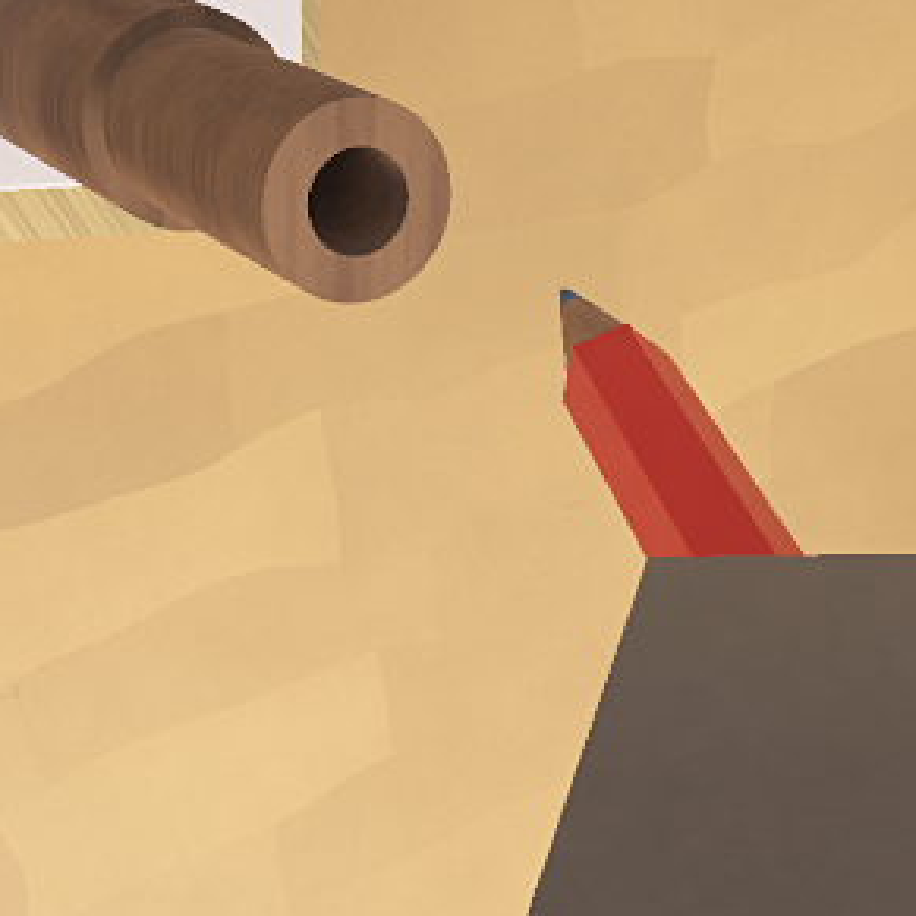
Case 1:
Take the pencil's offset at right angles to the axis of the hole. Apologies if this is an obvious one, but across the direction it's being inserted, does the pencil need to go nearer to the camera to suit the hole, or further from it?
nearer
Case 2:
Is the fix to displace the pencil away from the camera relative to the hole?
No
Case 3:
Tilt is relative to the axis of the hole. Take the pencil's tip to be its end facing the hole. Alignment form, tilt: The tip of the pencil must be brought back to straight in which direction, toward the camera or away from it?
The tip must be brought back 15° toward the camera.
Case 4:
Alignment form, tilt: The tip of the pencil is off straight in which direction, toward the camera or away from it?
The tip is off straight by 15° away from the camera.
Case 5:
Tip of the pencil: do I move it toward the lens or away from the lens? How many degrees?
Toward the lens, 15°
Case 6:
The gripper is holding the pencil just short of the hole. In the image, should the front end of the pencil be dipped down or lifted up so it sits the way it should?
down
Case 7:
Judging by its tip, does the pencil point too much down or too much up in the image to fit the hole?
up
